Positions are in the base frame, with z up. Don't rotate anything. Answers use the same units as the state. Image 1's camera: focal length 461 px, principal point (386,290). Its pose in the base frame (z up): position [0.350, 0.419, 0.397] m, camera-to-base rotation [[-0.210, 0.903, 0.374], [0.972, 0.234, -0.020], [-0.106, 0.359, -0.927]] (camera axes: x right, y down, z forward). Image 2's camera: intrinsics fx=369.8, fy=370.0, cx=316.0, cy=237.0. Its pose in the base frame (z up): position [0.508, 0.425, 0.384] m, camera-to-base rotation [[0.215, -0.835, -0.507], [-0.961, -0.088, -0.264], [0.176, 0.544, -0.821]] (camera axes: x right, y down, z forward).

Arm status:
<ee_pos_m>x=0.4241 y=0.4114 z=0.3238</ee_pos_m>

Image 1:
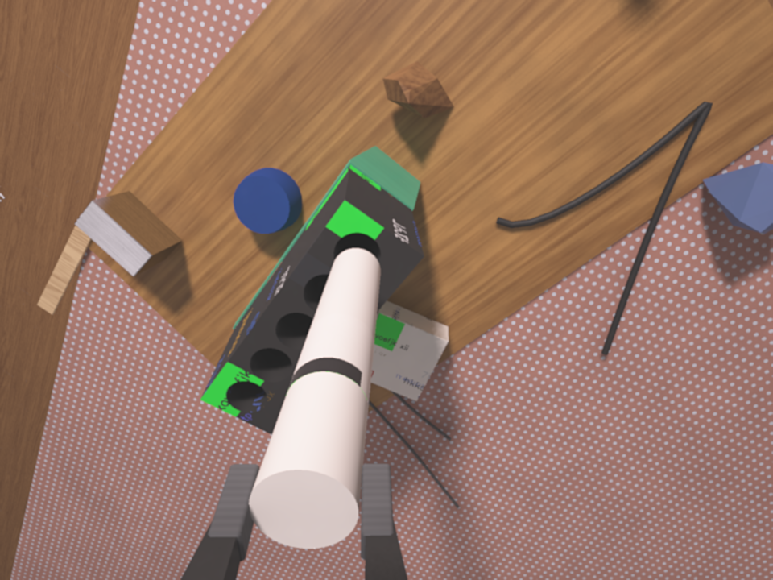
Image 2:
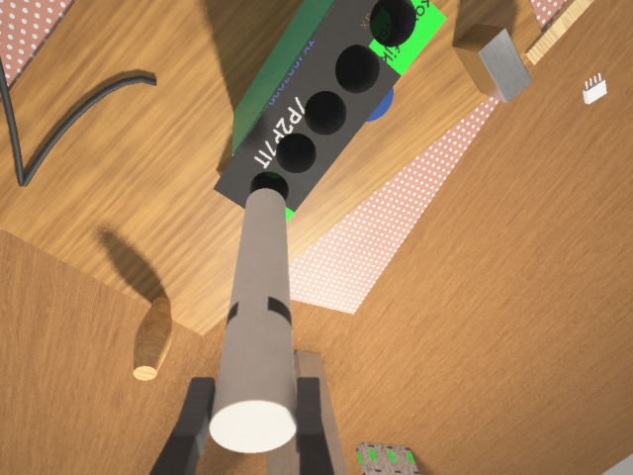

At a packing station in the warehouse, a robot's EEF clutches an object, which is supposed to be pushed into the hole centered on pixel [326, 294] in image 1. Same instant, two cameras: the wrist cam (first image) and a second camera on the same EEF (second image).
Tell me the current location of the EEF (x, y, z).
x=0.4241 y=0.4114 z=0.3238
